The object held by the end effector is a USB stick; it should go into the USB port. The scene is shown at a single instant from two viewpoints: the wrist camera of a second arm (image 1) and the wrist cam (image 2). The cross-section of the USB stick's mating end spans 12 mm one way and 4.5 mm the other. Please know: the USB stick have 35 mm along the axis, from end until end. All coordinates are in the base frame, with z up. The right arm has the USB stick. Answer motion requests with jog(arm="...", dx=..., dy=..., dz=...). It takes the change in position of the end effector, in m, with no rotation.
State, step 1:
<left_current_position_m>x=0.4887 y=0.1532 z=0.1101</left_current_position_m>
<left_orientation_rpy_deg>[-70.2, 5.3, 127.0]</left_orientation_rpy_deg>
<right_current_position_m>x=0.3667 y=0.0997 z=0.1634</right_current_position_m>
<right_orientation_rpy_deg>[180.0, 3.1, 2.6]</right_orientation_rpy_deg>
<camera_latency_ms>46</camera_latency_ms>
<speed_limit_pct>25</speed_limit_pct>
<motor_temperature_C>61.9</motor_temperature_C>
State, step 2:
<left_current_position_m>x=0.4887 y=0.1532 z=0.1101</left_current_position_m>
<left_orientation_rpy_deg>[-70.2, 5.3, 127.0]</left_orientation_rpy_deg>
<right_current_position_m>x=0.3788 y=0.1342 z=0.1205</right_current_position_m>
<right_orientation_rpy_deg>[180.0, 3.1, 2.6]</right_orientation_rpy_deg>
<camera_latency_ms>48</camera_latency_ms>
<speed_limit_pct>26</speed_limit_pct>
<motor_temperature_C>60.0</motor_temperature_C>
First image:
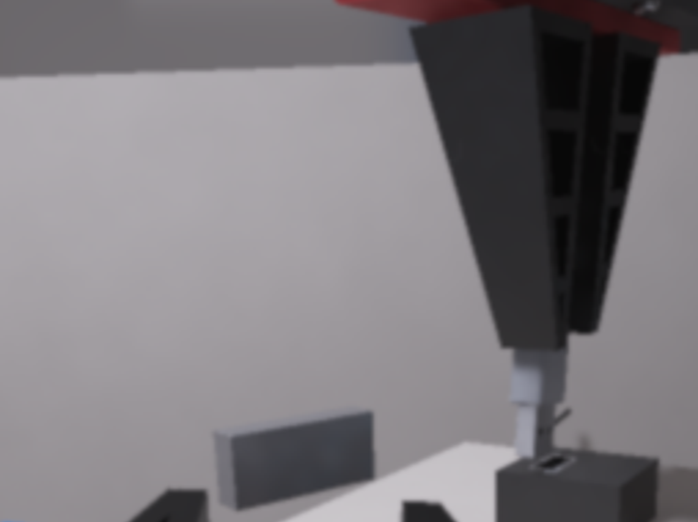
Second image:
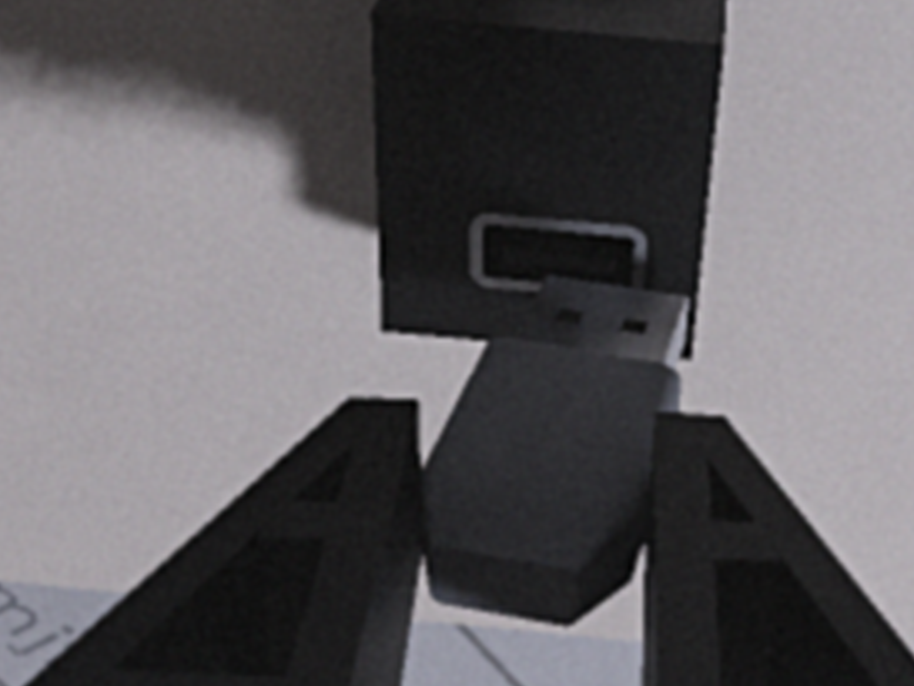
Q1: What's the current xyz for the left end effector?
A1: x=0.4887 y=0.1532 z=0.1101
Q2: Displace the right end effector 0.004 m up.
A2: jog(arm="right", dx=0.0000, dy=0.0000, dz=0.0040)
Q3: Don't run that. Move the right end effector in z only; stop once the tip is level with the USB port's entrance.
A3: jog(arm="right", dx=0.0000, dy=0.0000, dz=-0.0029)
